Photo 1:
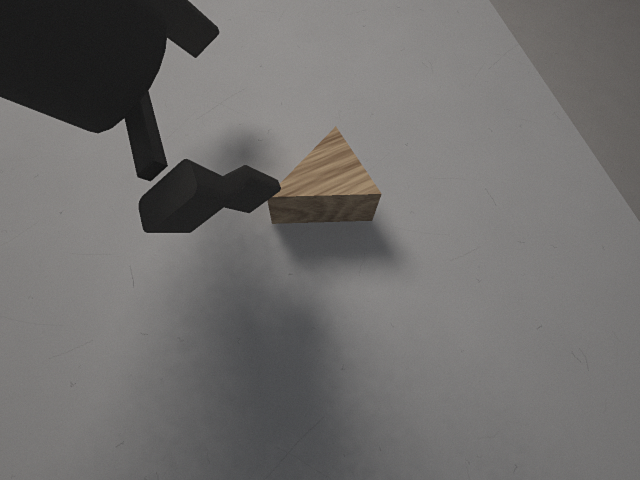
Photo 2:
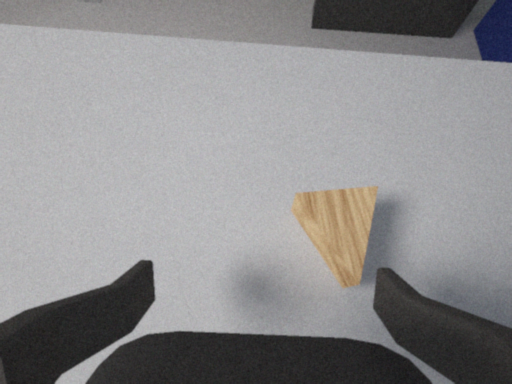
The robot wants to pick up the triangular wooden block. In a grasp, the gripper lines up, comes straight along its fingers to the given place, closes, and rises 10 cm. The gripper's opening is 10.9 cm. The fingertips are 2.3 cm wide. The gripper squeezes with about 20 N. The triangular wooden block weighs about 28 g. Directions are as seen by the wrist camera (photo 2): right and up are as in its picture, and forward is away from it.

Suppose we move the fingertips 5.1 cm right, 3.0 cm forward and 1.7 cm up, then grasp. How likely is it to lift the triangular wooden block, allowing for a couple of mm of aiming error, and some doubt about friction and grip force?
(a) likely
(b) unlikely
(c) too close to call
a
